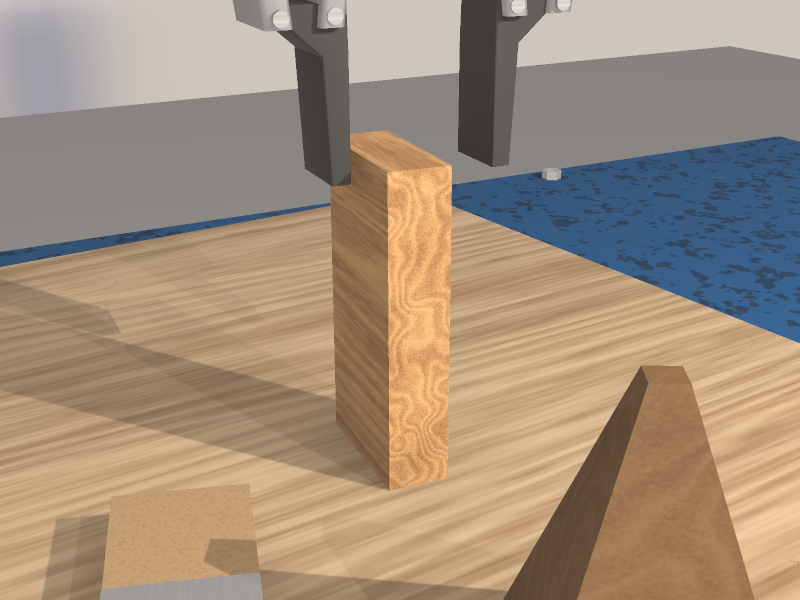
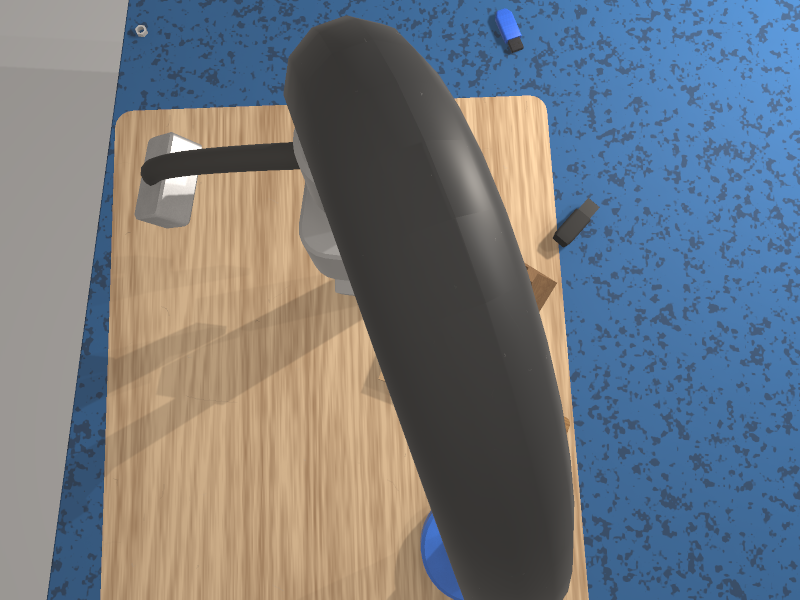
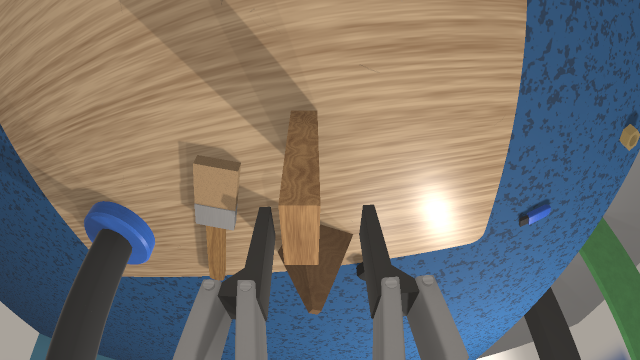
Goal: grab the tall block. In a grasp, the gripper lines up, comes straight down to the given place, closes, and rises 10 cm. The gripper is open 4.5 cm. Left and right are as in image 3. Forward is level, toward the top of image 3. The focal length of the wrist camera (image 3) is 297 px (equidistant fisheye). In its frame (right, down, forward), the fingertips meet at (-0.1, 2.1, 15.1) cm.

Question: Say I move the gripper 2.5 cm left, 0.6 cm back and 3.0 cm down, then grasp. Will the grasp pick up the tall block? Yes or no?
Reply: No

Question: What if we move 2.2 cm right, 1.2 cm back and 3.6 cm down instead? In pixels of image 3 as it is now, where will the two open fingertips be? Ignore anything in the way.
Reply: (315, 193) and (385, 191)

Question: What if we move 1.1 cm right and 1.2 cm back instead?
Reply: (295, 237) and (378, 234)

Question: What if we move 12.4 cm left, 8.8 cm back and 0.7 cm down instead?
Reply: (143, 284) and (190, 289)

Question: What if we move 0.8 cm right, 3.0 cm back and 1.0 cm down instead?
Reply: (293, 242) and (367, 241)
